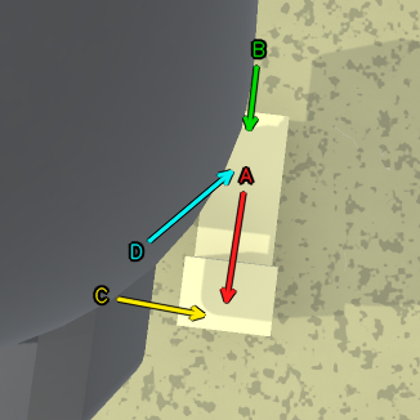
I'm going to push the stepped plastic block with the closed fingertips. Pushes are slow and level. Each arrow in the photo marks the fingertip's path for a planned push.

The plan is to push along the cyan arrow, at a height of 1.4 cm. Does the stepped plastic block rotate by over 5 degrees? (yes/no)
yes
